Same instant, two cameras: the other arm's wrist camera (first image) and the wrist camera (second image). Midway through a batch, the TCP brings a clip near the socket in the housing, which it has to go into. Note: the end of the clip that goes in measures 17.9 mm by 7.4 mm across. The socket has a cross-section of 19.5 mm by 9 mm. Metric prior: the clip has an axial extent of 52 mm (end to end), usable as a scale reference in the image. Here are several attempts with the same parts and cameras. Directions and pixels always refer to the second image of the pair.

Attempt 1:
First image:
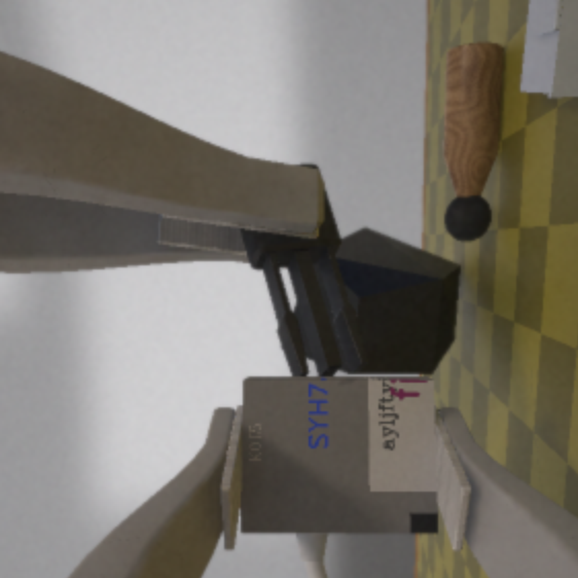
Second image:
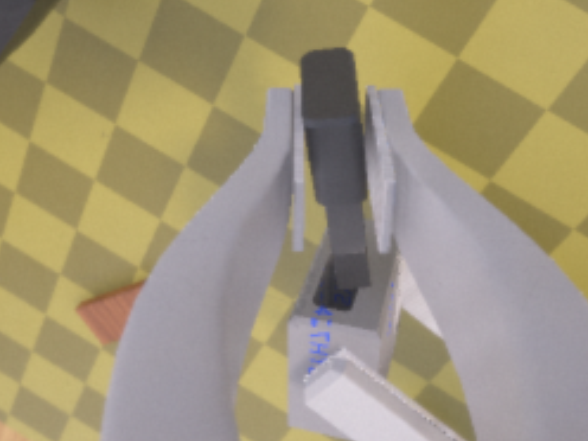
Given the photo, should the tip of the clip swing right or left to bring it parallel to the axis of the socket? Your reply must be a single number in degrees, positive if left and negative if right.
6.5
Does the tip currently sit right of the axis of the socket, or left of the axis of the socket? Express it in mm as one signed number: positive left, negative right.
-2
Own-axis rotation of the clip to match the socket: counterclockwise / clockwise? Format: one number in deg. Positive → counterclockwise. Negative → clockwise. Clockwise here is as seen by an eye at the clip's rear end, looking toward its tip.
-15.4
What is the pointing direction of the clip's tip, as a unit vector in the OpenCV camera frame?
[0.14, 0.72, 0.68]
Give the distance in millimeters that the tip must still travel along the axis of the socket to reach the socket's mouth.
3 mm

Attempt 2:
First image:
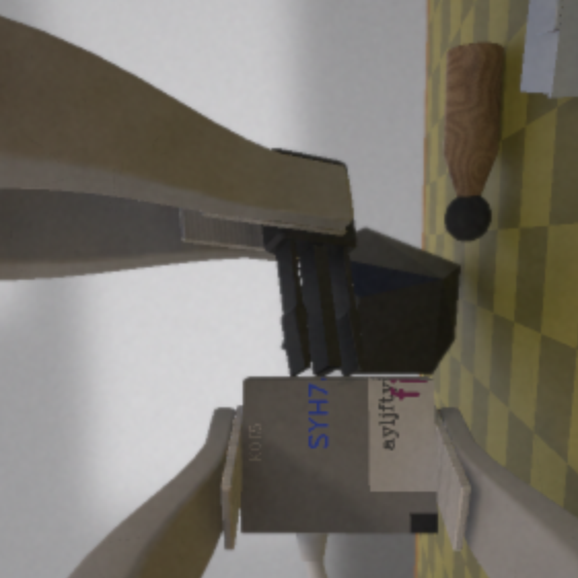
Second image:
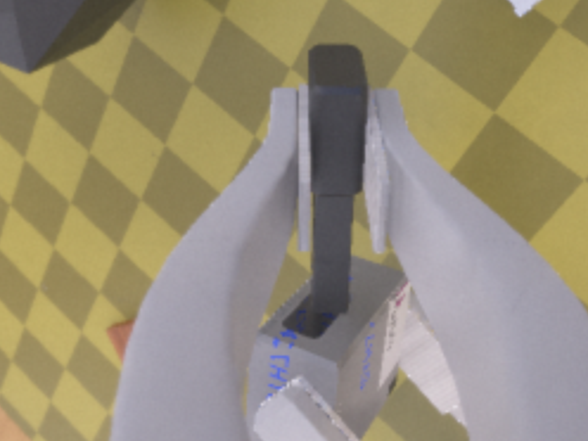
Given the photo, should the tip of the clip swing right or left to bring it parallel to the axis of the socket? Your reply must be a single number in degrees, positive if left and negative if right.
2.7
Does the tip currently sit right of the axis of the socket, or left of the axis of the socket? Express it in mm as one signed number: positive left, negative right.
-2
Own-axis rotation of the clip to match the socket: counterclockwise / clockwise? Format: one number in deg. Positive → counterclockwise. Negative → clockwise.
-28.4
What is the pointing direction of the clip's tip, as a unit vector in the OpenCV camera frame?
[-0.01, 0.88, 0.48]
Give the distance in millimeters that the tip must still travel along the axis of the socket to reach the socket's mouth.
4 mm
